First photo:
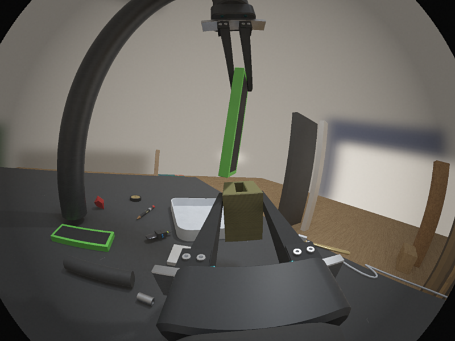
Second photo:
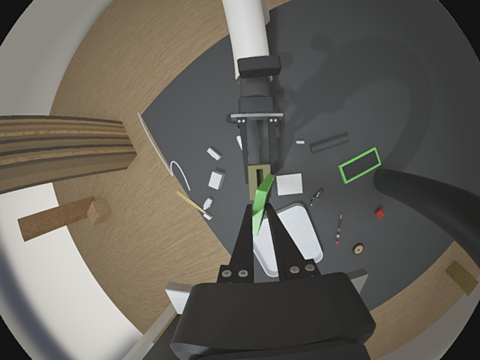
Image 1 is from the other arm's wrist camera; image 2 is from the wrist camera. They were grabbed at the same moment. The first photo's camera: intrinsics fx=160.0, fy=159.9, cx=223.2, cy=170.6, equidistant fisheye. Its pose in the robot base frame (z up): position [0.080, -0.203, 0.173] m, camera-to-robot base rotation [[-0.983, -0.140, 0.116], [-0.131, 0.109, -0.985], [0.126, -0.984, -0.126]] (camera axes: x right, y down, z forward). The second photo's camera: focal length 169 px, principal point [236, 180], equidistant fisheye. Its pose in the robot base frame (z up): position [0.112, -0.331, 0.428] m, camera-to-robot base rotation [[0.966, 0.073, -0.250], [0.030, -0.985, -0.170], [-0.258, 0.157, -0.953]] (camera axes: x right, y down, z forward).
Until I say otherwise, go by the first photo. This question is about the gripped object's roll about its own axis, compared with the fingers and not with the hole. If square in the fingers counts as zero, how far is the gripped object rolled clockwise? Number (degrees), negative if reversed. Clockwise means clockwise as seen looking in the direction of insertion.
13
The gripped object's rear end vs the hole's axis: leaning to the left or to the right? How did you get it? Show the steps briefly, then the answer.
Tip at [228, 174]
50 mm back along its center line: [234, 133]
If it were straight, that would be at [225, 132]
The difference has a component of 8.6 px to the right
At about 0.85 px/mm, that's 8.6 / 0.85 = 10.1 mm
Its rear end leans asin(10.1 / 50) = 12° that way, so its tip points to the left
Answer: Right
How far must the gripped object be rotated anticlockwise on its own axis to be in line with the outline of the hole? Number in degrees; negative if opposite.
13
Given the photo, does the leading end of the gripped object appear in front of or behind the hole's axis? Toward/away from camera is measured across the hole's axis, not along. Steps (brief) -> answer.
Tip at [228, 174], hole at [240, 186]
Gap along the axis ≈ 13.0 mm
Pushed straight in, it lands at [228, 185]
Its miss has a component of 1.4 px away from the viewer
Scale that way ≈ 0.18 px/mm
Offset = 1.4 / 0.18 = 7.8 mm
Answer: Behind
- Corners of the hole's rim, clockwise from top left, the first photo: [234, 182], [242, 181], [247, 191], [236, 192]
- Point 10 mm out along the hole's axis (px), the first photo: [239, 177]
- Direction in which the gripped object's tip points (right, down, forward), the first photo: [-0.15, 0.98, 0.12]
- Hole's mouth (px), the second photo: [260, 183]
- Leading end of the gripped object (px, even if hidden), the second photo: [268, 188]
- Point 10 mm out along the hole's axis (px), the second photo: [260, 184]
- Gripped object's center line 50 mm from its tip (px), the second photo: [265, 196]
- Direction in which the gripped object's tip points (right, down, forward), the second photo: [0.28, -0.16, 0.95]
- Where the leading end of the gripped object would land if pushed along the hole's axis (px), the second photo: [267, 187]
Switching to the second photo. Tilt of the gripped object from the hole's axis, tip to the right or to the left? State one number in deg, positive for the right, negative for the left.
12
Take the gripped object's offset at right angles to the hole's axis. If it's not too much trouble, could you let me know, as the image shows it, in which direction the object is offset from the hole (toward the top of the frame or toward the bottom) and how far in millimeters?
Toward the bottom of the frame, 7.3 mm
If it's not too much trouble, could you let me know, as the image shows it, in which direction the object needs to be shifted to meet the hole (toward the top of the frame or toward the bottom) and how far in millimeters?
Toward the top of the frame, 7.3 mm
